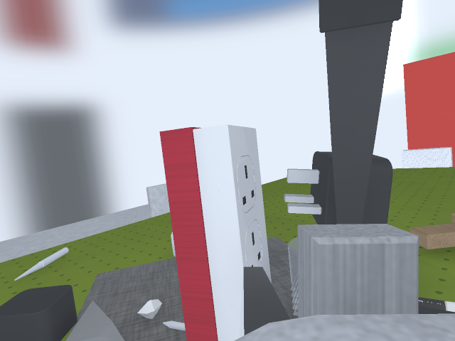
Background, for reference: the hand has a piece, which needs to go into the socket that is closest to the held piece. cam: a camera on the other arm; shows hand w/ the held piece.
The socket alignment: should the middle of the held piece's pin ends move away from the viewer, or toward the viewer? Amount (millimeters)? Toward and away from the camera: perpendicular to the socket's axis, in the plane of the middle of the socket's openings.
Unclear from this view: probably between 1.0 mm away and 12.0 mm away. I'd look again from closer, or from another side.
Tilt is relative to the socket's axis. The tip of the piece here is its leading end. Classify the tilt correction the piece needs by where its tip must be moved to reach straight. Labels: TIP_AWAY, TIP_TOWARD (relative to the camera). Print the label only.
TIP_AWAY
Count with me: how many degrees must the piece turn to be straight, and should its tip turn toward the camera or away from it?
13 degrees, away from the camera.
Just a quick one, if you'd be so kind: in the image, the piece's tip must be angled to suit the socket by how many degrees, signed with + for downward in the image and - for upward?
+5°
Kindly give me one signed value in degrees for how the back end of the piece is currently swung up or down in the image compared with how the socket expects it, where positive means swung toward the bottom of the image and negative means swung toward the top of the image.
+5°
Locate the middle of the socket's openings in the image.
[247, 182]
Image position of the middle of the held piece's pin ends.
[286, 187]
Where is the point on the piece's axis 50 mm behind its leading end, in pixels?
[372, 190]
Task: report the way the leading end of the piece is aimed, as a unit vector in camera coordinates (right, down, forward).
[-0.99, -0.03, 0.11]
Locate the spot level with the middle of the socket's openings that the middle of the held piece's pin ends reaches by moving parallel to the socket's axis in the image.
[244, 189]
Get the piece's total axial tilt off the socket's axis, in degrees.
14 degrees
